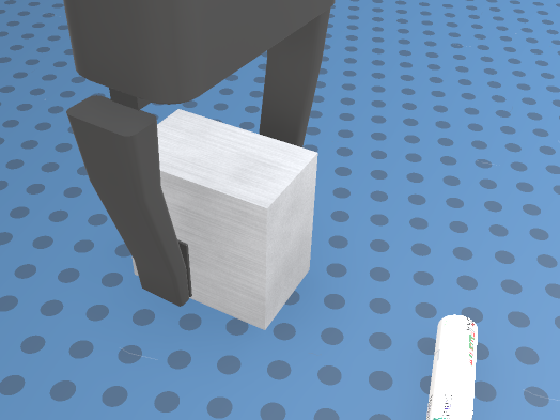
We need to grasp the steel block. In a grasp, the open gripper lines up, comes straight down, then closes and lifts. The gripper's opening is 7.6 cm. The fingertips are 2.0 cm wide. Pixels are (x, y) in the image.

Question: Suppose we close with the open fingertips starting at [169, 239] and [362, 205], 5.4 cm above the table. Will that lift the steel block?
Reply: No.
